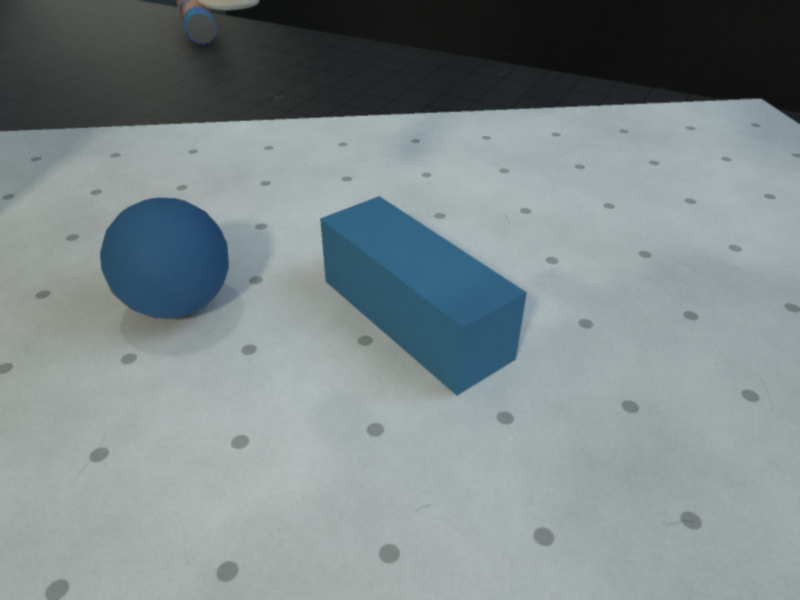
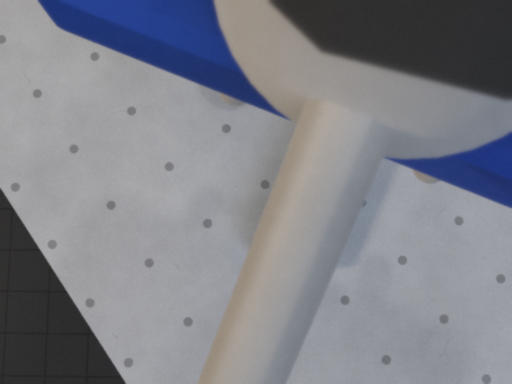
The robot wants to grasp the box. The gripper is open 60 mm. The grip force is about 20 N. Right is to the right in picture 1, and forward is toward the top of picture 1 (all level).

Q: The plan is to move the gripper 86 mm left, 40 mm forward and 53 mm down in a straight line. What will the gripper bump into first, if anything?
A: Nothing
